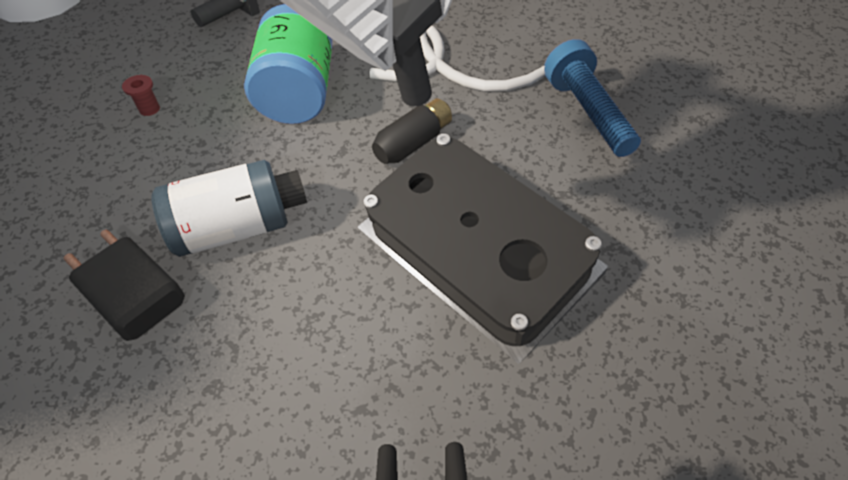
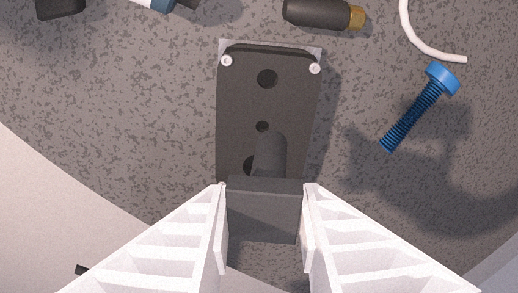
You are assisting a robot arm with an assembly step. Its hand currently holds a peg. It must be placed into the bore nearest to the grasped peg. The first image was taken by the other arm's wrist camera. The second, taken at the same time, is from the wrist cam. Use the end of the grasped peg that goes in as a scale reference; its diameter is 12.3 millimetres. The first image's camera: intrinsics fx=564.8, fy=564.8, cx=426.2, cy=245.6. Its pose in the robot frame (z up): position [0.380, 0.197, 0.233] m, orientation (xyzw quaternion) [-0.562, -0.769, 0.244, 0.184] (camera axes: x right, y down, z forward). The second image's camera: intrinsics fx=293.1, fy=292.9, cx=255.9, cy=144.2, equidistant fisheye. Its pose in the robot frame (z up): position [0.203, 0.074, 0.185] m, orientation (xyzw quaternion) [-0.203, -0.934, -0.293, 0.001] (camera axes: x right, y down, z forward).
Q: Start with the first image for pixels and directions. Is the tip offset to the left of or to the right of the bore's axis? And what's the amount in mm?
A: Right, 4 mm

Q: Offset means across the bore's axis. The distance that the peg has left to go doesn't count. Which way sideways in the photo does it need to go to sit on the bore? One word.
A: left

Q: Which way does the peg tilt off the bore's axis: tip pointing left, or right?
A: Right

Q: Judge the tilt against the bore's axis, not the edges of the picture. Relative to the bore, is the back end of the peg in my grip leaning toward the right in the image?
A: No

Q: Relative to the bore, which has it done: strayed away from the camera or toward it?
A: toward

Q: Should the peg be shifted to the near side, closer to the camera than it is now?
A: No

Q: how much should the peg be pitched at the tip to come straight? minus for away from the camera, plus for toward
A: +4°

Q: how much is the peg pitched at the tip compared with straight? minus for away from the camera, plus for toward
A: -4°
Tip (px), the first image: x=416, y=94
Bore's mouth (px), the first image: x=420, y=182
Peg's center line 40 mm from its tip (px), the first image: x=396, y=12
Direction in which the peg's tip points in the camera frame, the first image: [0.15, 0.44, 0.89]
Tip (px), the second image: x=272, y=143
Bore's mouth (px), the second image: x=267, y=79
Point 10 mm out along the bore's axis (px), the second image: x=268, y=85
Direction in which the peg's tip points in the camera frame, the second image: [0.11, -0.53, 0.84]
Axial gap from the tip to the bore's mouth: 62 mm
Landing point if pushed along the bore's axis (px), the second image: x=267, y=86
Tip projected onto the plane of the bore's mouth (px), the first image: x=429, y=187
